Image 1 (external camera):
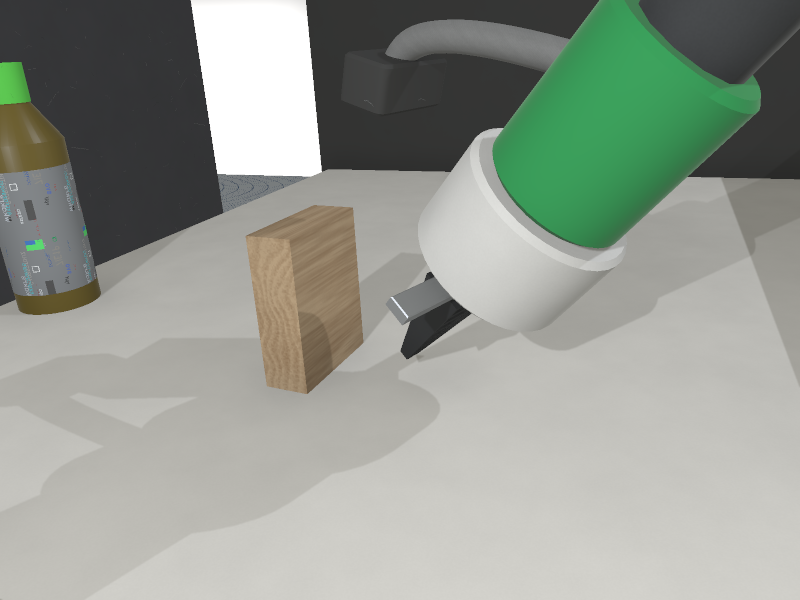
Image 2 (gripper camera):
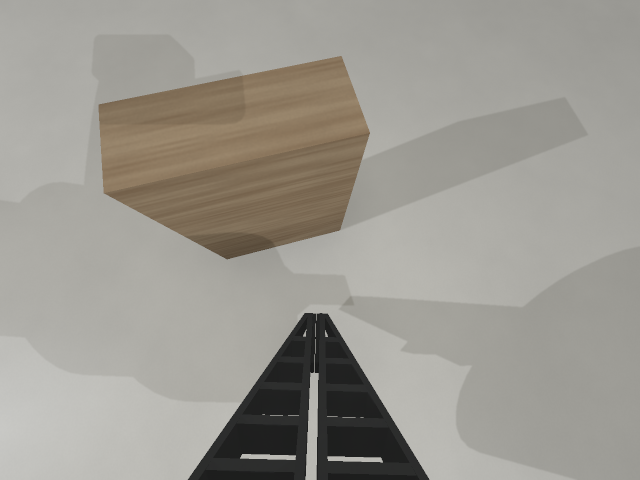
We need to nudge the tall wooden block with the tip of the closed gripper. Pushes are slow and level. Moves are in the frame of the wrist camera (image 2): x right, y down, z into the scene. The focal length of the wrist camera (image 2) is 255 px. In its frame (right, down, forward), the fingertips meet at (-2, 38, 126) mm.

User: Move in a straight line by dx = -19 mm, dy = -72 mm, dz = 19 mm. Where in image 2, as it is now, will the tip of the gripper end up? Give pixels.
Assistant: (283, 180)

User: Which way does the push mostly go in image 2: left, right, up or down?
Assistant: up

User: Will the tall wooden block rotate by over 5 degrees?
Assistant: Yes.

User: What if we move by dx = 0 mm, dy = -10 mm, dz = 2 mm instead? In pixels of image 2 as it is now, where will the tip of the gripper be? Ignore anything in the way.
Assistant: (316, 297)
